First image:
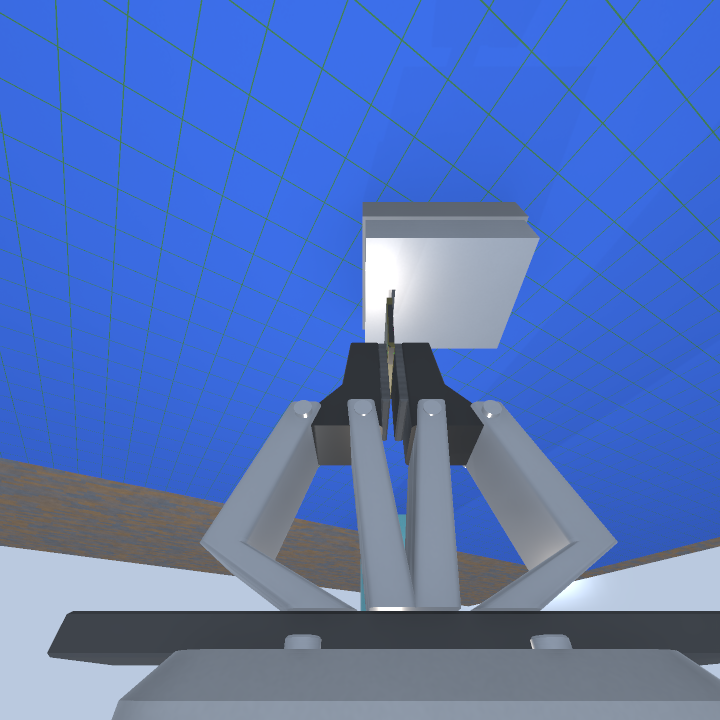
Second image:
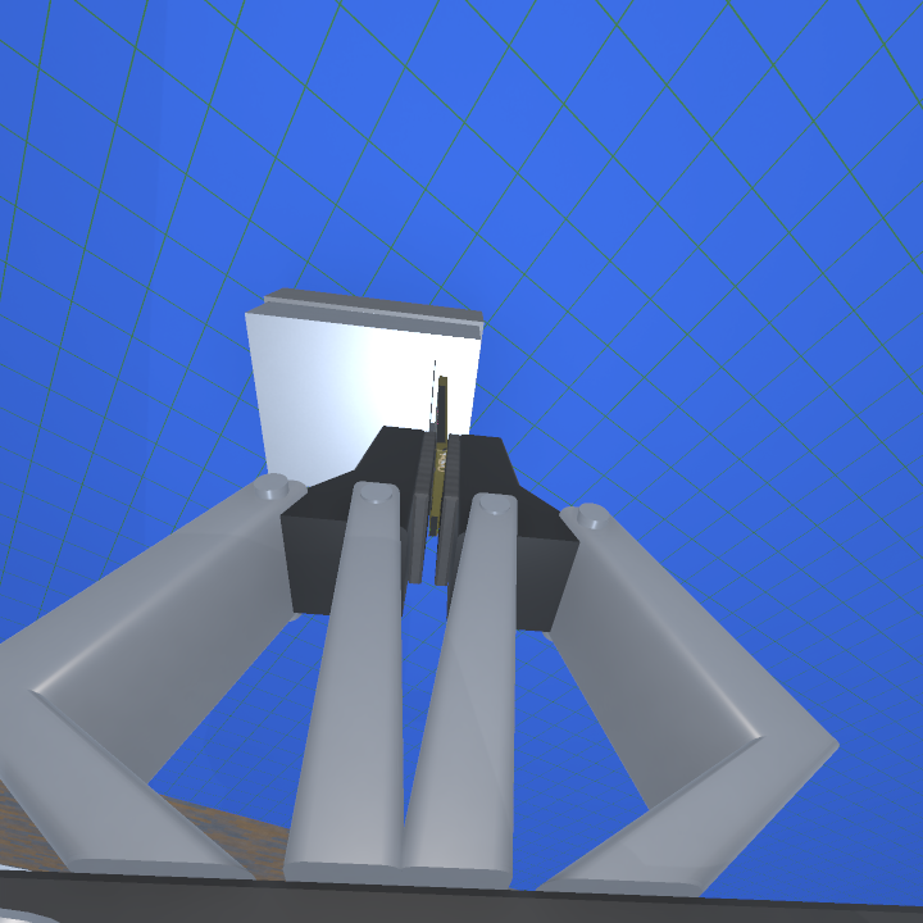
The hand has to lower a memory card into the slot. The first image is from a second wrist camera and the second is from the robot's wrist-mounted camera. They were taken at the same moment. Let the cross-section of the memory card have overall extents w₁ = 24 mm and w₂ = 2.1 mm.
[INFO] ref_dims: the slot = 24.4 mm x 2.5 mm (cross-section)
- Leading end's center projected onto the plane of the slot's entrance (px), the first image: (386,313)
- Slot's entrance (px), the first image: (390,314)
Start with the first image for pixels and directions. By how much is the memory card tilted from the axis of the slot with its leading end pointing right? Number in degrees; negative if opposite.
2
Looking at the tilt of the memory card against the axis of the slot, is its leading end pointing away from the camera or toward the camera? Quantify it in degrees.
Away, 7°
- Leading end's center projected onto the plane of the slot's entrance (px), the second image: (440,405)
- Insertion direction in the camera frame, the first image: [0.00, -0.71, 0.71]
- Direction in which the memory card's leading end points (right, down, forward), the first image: [0.05, -0.62, 0.78]
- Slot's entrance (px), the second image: (435,403)
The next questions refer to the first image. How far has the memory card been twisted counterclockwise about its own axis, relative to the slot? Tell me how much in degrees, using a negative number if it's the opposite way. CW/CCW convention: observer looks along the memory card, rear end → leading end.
0
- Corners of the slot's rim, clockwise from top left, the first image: (388,289), (395,289), (391,337), (385,337)
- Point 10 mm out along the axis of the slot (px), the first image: (391,330)
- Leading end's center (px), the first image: (387,324)
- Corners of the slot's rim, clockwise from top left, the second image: (434,359), (444,360), (436,441), (428,441)
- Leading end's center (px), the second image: (439,416)
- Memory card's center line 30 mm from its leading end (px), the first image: (389,373)
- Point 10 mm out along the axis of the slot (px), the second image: (433,418)
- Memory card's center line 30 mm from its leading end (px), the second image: (437,491)
